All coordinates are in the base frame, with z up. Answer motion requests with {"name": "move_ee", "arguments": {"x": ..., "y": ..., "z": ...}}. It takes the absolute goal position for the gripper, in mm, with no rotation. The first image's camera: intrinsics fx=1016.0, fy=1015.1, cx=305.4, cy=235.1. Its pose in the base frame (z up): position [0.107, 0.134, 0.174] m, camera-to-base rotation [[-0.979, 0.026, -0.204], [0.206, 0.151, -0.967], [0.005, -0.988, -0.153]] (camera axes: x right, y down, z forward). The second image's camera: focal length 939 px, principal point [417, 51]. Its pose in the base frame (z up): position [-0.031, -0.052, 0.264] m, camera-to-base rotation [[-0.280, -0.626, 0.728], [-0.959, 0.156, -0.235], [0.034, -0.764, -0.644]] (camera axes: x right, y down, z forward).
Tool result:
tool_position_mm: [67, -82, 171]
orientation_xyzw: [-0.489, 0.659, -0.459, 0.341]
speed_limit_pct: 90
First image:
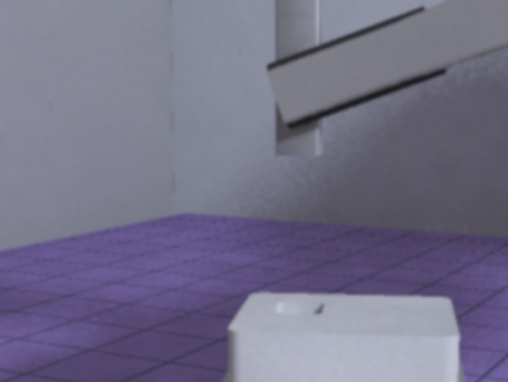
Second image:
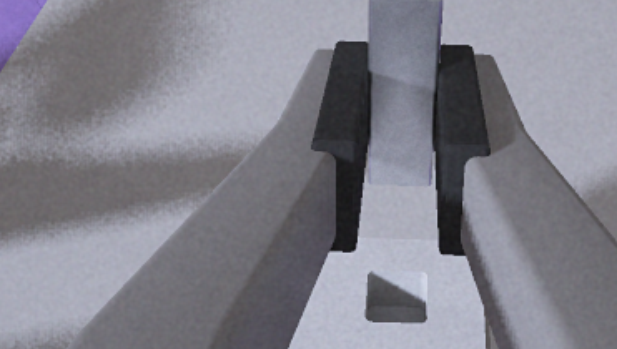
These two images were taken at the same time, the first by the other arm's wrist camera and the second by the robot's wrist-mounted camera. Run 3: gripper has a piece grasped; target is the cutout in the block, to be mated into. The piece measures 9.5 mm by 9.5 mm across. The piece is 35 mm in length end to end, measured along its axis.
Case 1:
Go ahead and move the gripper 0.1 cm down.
{"name": "move_ee", "arguments": {"x": 67, "y": -82, "z": 170}}
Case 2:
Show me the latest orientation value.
[-0.489, 0.659, -0.459, 0.341]
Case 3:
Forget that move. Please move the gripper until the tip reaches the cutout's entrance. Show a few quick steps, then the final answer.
Now at [67, -82, 171]
Move by [0, 0, -34]
x: 67 + 0 = 67
y: -82 + 0 = -82
z: 171 - 34 = 137
Final answer: {"name": "move_ee", "arguments": {"x": 67, "y": -82, "z": 137}}
